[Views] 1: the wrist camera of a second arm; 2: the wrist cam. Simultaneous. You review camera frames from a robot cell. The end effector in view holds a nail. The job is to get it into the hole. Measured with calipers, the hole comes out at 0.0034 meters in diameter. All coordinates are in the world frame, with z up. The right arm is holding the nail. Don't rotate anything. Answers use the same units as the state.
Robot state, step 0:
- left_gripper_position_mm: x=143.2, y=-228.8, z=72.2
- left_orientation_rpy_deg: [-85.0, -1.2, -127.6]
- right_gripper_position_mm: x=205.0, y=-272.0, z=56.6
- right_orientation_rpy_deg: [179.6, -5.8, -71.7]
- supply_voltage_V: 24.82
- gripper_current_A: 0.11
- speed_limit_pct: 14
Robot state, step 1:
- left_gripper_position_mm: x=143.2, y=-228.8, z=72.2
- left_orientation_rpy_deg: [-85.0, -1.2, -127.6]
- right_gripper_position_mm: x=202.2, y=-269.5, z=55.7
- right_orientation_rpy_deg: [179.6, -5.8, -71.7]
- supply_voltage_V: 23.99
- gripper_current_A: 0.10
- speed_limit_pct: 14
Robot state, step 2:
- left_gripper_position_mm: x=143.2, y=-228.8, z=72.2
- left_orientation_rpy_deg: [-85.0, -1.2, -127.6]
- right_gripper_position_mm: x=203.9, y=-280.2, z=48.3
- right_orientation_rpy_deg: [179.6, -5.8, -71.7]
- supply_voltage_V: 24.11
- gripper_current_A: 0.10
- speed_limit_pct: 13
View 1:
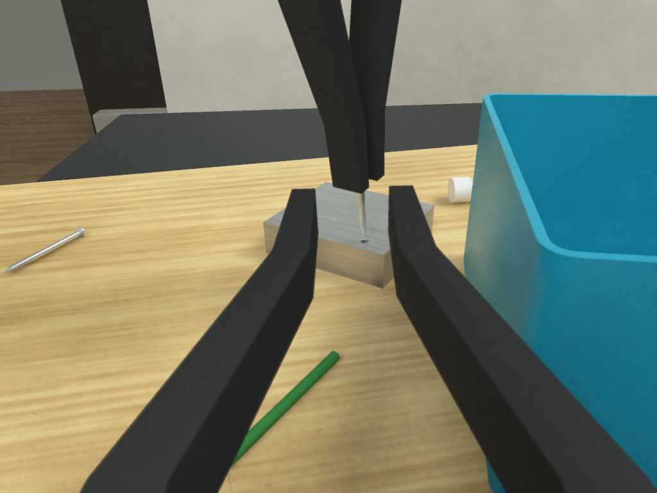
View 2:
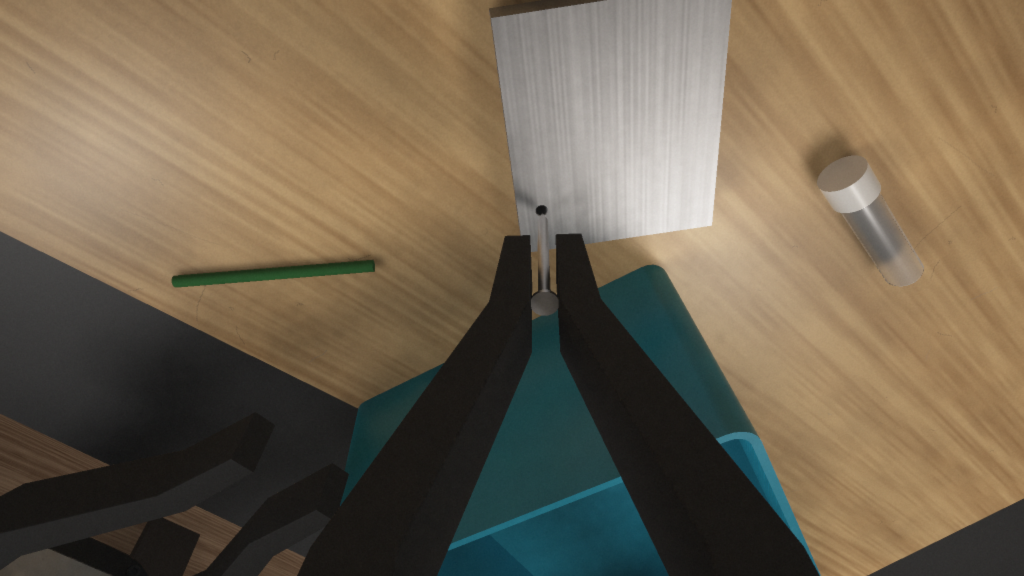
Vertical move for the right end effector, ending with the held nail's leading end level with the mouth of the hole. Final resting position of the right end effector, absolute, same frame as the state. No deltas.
x=203.9, y=-280.2, z=45.9
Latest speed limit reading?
13%
